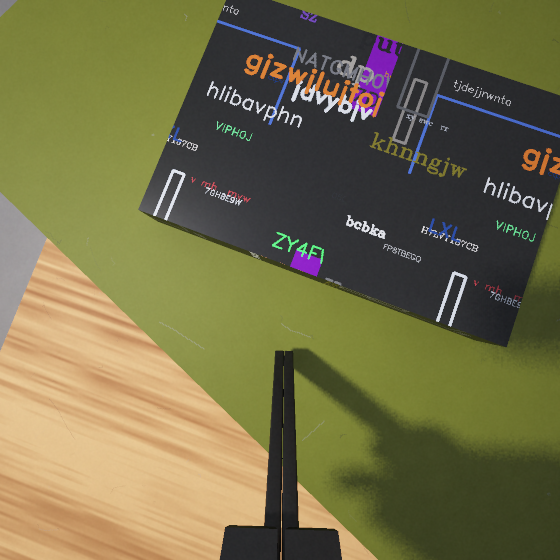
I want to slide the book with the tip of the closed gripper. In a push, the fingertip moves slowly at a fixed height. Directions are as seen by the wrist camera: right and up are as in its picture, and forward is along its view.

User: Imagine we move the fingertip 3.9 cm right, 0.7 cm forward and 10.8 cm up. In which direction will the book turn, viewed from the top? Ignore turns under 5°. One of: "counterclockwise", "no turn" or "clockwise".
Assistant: no turn
